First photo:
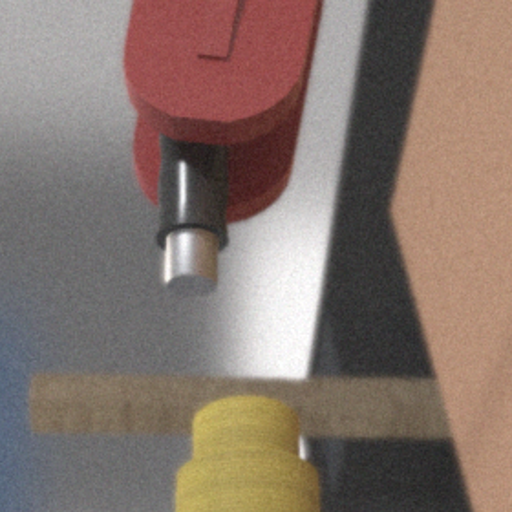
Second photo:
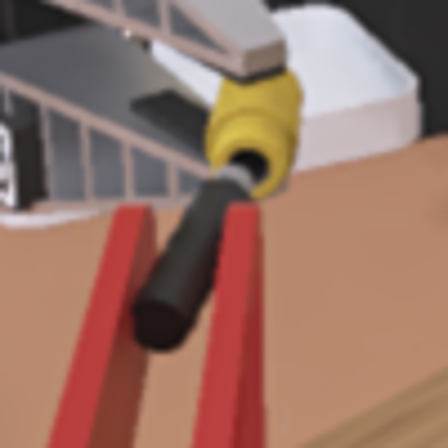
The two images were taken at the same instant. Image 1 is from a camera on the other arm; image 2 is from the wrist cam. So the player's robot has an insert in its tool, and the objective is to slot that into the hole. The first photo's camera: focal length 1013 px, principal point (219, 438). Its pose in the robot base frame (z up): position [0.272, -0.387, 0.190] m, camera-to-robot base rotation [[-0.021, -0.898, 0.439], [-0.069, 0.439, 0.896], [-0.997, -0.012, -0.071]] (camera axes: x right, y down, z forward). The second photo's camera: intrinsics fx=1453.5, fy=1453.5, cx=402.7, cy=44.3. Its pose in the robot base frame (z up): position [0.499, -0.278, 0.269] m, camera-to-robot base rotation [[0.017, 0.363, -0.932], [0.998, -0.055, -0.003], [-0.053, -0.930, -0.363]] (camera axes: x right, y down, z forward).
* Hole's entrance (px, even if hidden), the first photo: (246, 419)
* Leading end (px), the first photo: (191, 285)
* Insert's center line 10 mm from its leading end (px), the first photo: (193, 199)
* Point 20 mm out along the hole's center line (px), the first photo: (244, 250)
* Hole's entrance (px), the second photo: (248, 167)
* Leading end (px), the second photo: (234, 183)
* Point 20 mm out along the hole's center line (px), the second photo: (235, 240)
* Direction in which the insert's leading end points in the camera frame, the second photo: [0.15, -0.39, 0.91]
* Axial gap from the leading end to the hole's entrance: 15 mm
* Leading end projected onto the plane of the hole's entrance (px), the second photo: (243, 132)
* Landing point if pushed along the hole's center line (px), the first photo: (189, 416)
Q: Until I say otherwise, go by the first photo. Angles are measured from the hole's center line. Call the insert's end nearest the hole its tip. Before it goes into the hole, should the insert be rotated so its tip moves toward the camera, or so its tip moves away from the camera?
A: It should be rotated so its tip moves toward the camera.
